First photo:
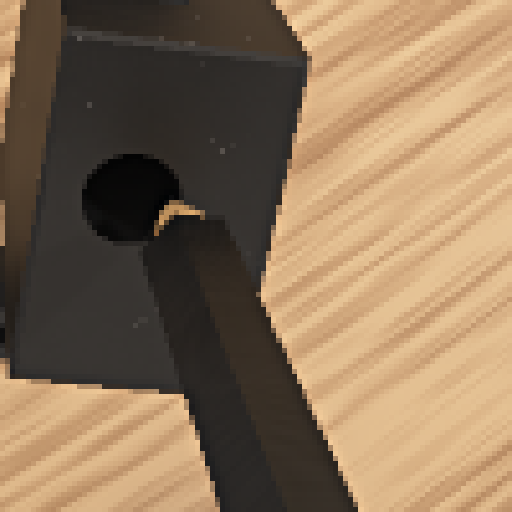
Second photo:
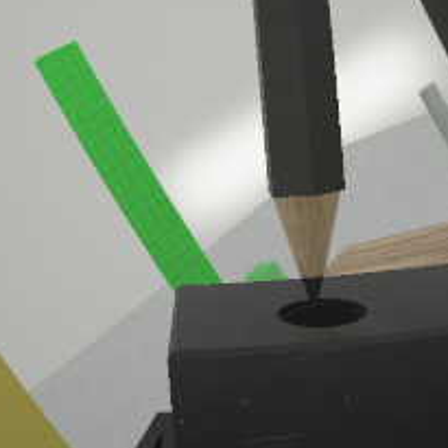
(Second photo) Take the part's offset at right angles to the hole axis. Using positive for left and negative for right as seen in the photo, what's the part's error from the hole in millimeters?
+0.9 mm

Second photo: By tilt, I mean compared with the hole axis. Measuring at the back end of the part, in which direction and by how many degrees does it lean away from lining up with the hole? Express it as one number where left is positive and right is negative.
+3°

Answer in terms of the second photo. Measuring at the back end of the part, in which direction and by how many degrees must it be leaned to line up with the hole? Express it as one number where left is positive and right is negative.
-3°

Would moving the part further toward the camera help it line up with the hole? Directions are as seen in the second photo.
Yes

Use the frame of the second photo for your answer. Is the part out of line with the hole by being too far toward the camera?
No
